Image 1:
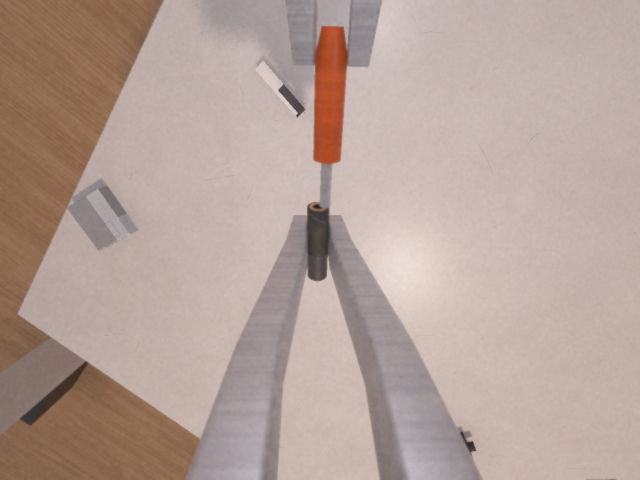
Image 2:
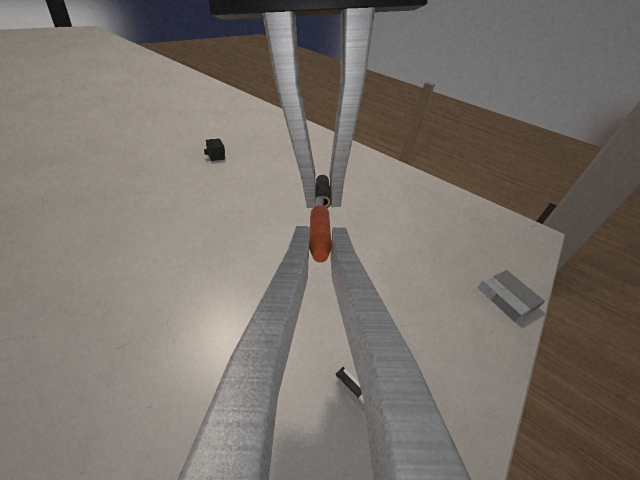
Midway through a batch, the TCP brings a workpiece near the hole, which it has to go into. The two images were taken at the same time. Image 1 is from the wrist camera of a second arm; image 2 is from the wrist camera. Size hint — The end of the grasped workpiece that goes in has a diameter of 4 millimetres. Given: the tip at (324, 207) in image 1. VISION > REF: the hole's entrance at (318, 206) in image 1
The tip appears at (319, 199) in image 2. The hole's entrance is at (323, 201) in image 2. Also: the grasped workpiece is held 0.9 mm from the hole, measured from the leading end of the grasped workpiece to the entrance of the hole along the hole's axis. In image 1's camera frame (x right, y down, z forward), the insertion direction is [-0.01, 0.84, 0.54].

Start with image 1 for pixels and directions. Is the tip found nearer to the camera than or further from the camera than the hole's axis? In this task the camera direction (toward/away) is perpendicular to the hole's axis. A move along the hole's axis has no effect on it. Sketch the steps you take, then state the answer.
Image 1: tip at (324, 207), hole at (318, 206)
Image 2: tip at (319, 199), hole at (323, 201)
Let g be the gap along the axis, d the offset away from image 1's camera, and s the offset to the right in image 1
s ≈ 2.4 mm
In image 1 it looks -0.1 mm out along the axis: 0.9 g + 0.44 d = -0.1
In image 2 it looks -1.6 mm out along the axis: 0.41 g + 0.91 d - 0.08 s = -1.6
Solving: g = 0.8 mm, d = -1.9 mm
=> Nearer

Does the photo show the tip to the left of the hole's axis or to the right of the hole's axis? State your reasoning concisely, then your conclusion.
Tip at (324, 207), hole at (318, 206)
Gap along the axis ≈ 0.9 mm
Pushed straight in, it lands at (324, 209)
Its miss has a component of 6.5 px to the right
Scale that way ≈ 2.67 px/mm
Offset = 6.5 / 2.67 = 2.4 mm
=> Right
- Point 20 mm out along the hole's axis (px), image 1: (319, 154)
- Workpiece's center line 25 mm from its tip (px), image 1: (327, 138)
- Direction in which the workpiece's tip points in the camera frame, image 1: [-0.02, 0.85, 0.53]
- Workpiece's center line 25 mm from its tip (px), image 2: (319, 220)
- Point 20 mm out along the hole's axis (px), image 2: (325, 218)
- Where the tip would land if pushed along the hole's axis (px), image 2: (319, 198)

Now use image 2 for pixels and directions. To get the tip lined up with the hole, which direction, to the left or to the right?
Right

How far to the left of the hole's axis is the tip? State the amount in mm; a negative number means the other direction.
2.3
